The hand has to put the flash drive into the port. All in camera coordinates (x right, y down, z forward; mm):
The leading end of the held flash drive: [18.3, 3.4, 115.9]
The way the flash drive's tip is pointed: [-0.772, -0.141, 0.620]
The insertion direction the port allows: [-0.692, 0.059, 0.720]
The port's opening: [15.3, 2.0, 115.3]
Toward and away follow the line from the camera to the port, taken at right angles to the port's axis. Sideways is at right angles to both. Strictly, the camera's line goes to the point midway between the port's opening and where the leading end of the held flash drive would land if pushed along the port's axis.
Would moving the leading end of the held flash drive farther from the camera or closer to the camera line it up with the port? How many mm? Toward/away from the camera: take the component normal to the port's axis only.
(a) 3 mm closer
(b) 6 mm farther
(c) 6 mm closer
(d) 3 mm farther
a

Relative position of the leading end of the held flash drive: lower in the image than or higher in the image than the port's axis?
lower

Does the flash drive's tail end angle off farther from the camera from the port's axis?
yes

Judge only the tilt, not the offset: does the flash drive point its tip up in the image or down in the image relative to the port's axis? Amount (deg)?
11.6° up
